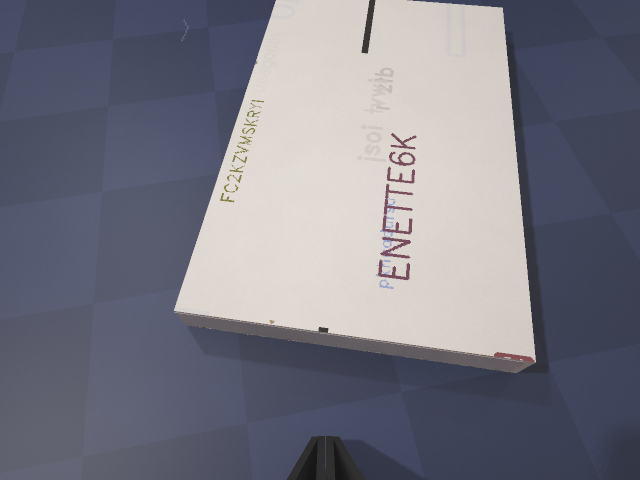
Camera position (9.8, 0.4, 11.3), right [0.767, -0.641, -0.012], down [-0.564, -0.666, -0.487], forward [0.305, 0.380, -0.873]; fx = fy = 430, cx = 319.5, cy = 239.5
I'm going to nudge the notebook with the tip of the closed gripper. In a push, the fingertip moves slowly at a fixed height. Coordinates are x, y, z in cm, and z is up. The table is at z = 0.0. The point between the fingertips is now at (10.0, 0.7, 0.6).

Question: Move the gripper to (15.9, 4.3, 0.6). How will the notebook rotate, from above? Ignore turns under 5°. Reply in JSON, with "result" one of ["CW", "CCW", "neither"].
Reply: {"result": "CCW"}

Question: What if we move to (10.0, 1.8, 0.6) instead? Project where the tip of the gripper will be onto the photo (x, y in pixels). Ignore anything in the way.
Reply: (295, 420)

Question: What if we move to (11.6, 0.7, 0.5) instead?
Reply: (375, 413)
